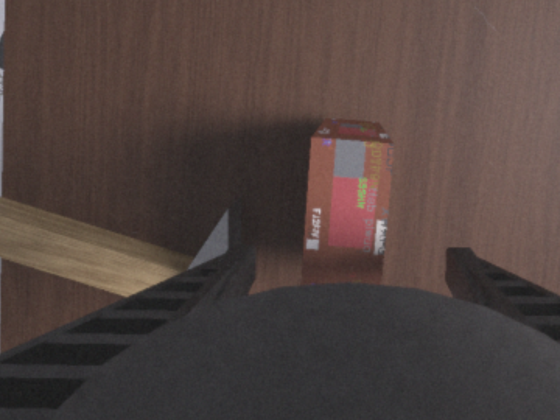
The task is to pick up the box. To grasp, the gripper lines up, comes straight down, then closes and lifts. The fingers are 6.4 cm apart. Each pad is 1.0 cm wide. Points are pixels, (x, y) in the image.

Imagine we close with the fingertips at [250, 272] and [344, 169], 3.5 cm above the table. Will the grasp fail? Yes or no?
Yes
